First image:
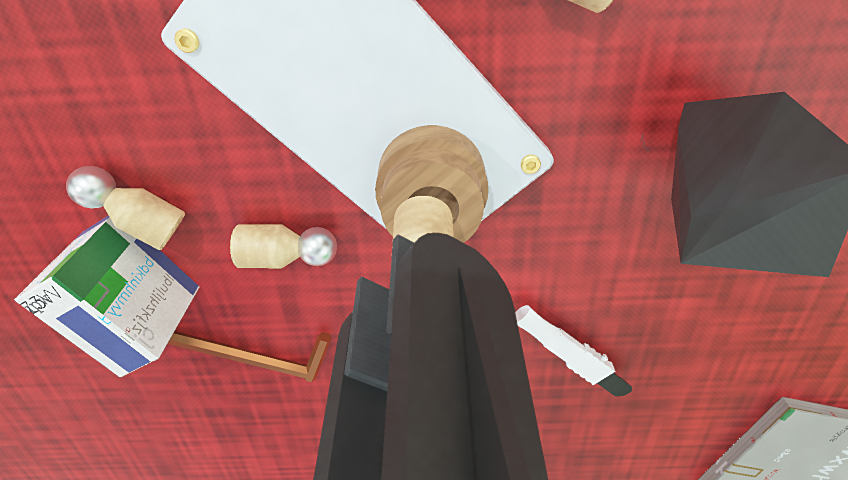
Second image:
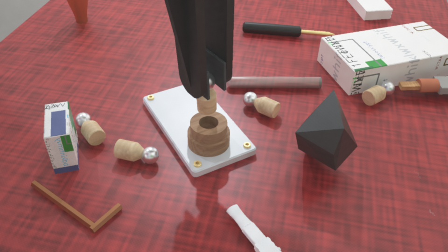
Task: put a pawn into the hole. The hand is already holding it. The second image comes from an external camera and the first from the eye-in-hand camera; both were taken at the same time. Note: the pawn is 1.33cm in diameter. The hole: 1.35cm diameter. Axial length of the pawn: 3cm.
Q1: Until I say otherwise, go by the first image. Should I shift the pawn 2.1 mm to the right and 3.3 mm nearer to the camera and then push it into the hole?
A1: No. That move goes the wrong way. Tilt the pawn's tail end 6 degrees nearer to the camera, pivoting on its leading end. Move the pawn 2.1 mm to the right and 3.3 mm further from the camera. Then push it straight in.
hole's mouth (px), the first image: (432, 210)
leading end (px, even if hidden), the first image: (423, 218)
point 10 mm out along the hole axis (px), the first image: (432, 232)
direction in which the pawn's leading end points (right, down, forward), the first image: [0.00, -0.65, 0.76]
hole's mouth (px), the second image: (208, 122)
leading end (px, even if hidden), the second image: (207, 108)
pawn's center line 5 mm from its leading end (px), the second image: (206, 103)
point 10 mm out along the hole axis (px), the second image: (208, 110)
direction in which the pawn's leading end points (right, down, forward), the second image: [0.00, 0.69, 0.73]
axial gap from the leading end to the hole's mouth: 9.0 mm
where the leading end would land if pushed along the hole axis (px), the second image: (207, 118)
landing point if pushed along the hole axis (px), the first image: (423, 198)
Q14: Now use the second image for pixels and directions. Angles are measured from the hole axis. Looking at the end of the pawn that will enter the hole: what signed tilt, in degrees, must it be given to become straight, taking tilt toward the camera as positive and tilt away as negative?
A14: 6°
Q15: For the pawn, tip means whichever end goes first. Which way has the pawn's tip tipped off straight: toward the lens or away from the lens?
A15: Away from the lens, by 6°.
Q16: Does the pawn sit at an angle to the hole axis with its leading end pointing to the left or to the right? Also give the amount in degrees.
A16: 2 degrees right
